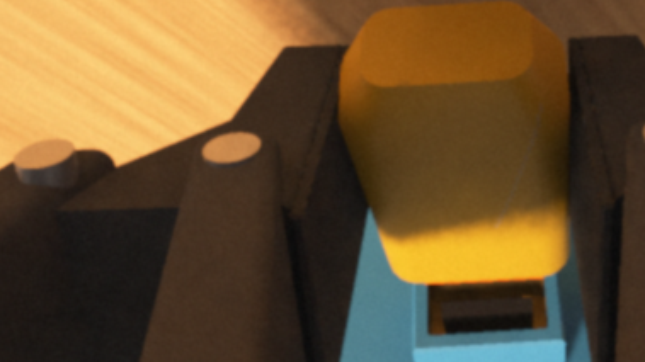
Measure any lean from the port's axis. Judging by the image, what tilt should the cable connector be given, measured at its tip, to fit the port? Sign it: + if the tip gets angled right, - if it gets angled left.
-2°
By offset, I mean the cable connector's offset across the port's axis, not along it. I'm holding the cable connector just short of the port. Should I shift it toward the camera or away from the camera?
I should shift it toward the camera.
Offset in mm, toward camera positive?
-3.4 mm
